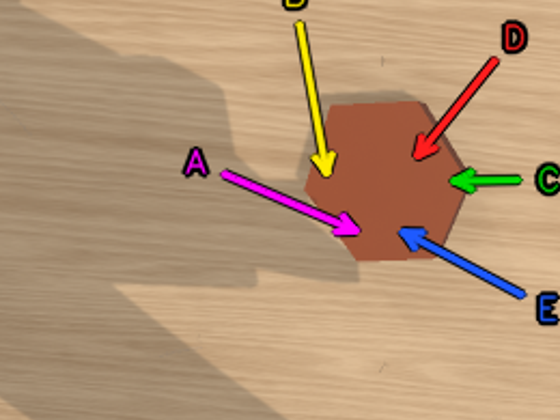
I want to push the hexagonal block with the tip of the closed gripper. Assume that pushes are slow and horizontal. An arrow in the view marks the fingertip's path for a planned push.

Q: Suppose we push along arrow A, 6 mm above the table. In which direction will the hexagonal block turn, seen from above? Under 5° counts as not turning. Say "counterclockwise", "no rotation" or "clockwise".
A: counterclockwise
